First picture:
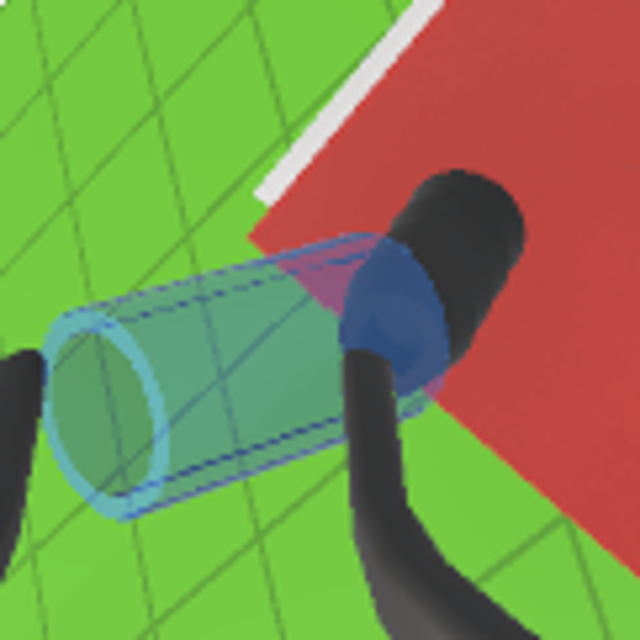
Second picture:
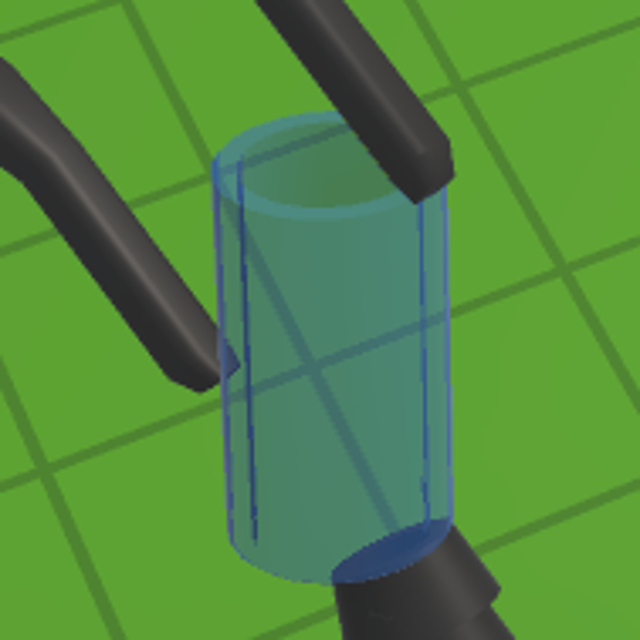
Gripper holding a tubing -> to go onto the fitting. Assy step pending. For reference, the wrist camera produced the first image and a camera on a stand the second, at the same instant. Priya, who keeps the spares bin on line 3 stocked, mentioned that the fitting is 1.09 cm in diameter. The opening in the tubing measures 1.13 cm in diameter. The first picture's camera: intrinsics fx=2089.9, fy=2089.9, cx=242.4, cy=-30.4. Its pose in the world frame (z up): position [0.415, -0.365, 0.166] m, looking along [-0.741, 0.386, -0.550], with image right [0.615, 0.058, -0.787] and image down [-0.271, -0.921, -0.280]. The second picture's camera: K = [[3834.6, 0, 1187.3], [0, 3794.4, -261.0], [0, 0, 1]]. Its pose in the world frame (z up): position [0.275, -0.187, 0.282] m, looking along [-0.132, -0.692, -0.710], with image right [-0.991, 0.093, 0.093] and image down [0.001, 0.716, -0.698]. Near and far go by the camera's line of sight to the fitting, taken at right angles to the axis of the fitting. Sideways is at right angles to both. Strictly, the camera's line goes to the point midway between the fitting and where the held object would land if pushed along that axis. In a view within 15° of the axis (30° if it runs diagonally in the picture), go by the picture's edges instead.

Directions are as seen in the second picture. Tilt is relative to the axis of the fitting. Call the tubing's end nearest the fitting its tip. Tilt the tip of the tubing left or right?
Right

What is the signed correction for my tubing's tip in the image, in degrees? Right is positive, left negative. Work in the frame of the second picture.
18°

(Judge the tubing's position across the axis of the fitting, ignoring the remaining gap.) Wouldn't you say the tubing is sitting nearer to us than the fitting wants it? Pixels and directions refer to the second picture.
Yes

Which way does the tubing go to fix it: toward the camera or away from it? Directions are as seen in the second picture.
Away from the camera, 2.3 mm.

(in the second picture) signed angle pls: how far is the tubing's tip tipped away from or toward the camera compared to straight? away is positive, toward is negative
+23°

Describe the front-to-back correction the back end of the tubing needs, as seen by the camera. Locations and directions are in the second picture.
Leaning away from the camera
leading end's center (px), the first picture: [381, 324]
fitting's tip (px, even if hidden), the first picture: [390, 342]
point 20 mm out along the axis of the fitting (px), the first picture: [310, 469]
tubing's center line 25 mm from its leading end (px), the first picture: [121, 407]
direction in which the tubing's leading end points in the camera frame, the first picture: [0.75, -0.11, 0.65]
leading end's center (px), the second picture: [341, 523]
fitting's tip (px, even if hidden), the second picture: [391, 548]
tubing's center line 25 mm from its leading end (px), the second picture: [330, 188]
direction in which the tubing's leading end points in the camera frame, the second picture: [-0.06, 0.93, 0.37]
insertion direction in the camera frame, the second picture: [0.37, 0.92, 0.11]
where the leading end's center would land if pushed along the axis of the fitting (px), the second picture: [362, 570]
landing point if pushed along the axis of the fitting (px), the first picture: [394, 305]
